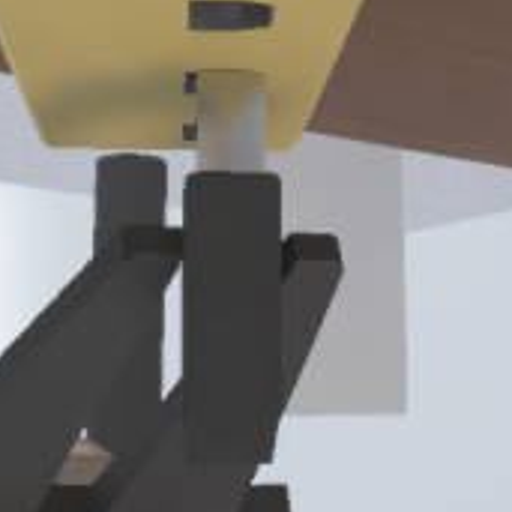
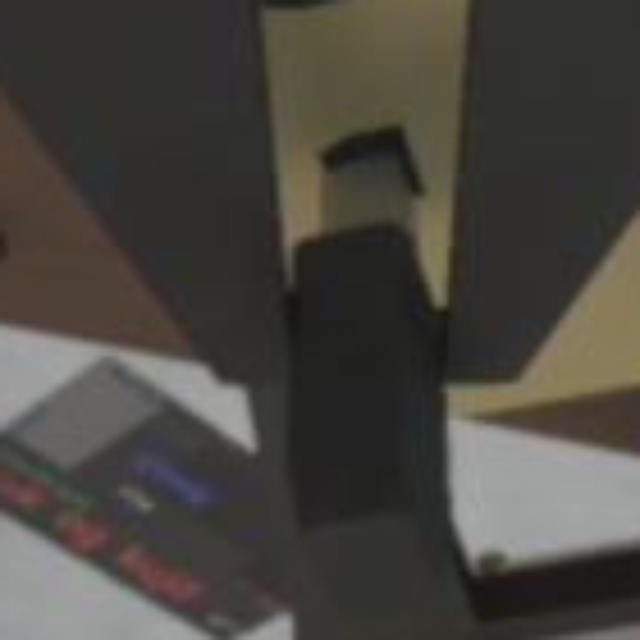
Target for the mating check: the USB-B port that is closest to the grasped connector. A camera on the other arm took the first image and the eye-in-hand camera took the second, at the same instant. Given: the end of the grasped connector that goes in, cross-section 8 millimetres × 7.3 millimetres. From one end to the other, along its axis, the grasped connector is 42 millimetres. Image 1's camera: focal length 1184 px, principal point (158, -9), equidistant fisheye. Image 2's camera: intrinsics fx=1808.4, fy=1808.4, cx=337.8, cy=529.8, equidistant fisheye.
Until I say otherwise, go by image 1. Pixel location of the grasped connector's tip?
(229, 79)

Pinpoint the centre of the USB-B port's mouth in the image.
(220, 83)

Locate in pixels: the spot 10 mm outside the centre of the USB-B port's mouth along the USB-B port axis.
(220, 170)

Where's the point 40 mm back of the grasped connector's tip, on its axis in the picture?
(228, 444)

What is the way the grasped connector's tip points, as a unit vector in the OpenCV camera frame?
[0.01, -0.93, 0.36]

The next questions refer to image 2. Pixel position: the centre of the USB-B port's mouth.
(370, 169)

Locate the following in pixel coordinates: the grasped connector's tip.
(367, 192)

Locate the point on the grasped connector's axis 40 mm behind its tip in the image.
(371, 550)

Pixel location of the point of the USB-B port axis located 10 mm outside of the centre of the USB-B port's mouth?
(371, 246)

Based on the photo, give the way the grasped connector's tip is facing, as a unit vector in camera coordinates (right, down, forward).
[0.00, -0.79, 0.61]

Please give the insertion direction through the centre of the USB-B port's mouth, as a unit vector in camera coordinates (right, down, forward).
[0.00, -0.79, 0.61]

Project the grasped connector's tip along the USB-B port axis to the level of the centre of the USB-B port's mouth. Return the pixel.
(367, 191)

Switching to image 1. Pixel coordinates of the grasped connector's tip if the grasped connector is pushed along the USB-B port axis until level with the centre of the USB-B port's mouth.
(229, 77)

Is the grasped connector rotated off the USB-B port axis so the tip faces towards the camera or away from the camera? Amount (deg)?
0°

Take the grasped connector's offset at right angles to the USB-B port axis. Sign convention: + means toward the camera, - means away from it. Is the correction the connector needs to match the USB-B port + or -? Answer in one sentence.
The correction is -.

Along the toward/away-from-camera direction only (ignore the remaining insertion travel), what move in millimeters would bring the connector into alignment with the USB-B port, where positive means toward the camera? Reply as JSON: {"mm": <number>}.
{"mm": -2}

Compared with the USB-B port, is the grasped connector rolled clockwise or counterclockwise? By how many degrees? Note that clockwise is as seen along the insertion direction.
0°
